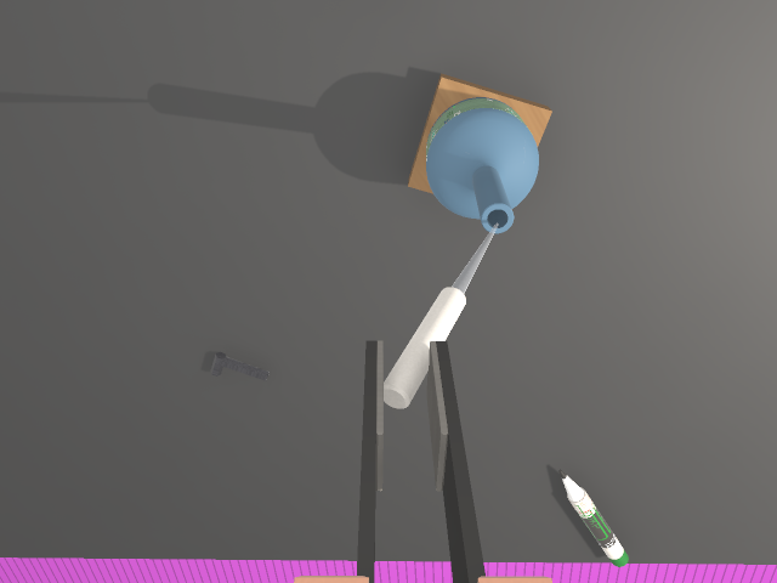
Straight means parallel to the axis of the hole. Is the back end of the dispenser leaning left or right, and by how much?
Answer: Left, 24°

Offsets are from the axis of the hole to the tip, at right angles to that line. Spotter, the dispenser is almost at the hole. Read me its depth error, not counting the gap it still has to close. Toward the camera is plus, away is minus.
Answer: -1.4 mm

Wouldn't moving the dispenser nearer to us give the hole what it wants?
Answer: Yes

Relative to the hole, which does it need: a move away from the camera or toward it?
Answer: toward
